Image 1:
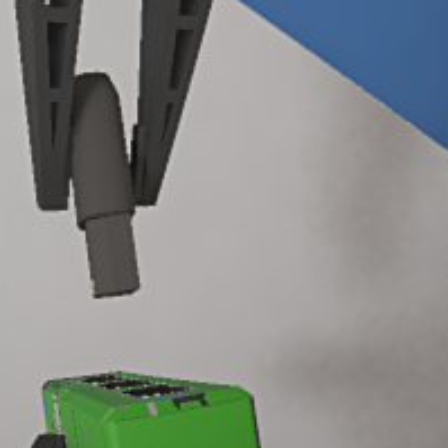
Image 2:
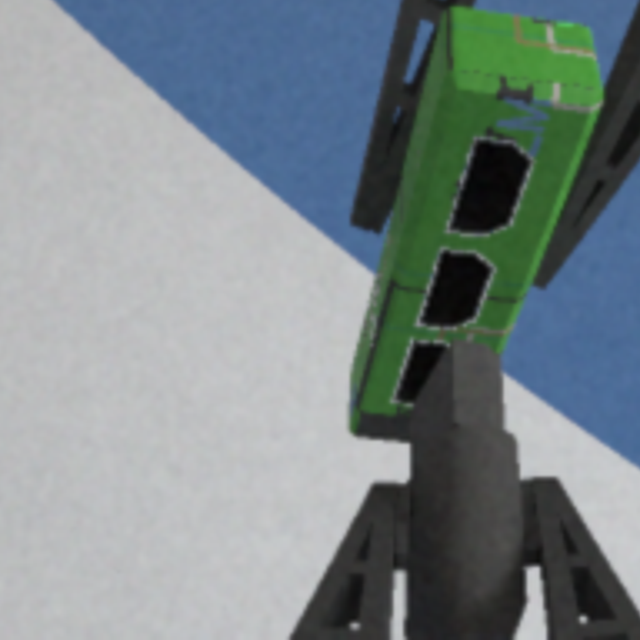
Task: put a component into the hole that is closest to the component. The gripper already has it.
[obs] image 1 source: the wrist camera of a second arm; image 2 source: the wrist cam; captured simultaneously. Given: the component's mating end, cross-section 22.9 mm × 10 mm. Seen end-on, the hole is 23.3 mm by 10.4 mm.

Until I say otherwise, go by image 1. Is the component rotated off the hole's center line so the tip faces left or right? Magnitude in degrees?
0°
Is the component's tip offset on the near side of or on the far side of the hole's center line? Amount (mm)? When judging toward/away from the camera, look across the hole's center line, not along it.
near side, 1.8 mm
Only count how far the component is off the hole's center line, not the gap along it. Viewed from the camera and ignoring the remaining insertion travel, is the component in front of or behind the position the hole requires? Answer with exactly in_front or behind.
in_front
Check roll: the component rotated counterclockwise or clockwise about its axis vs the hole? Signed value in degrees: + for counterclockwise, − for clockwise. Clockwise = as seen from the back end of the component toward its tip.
-7
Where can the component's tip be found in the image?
[115, 294]
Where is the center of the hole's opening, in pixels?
[123, 384]
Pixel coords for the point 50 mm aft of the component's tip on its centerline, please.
[89, 96]
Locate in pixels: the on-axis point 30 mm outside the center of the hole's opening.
[106, 262]
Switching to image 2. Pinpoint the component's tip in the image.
[458, 378]
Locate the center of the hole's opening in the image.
[456, 291]
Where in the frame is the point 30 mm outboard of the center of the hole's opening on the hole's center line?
[460, 422]
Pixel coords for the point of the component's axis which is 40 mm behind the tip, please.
[463, 581]
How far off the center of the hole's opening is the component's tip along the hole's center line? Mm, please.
21.8 mm
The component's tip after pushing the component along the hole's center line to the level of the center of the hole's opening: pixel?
[455, 285]
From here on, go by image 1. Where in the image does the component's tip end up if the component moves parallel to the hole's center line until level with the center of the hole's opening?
[127, 384]
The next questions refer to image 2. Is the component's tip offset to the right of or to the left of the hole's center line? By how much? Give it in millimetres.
left, 0.2 mm
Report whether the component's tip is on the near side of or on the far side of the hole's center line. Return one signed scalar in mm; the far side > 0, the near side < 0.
-2.1
